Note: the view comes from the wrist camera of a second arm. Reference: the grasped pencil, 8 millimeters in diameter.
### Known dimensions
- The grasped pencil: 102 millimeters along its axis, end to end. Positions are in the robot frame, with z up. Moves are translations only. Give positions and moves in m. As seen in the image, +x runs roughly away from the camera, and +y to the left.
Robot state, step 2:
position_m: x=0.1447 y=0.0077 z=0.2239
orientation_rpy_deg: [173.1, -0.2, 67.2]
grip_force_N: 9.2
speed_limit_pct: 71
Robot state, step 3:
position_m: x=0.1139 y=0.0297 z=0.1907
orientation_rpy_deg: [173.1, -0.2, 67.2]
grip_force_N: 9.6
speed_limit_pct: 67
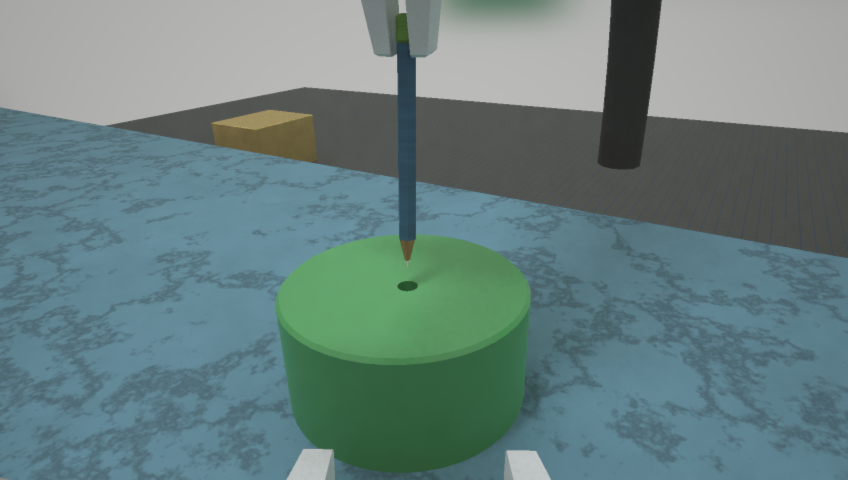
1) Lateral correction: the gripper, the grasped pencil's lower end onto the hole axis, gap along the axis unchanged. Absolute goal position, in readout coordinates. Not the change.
x=0.1134 y=0.0299 z=0.1907
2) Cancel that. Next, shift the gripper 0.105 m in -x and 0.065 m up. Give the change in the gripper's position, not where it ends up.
x=-0.1050 y=0.0000 z=0.0650
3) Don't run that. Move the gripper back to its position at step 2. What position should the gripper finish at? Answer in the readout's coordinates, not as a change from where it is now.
x=0.1447 y=0.0077 z=0.2239
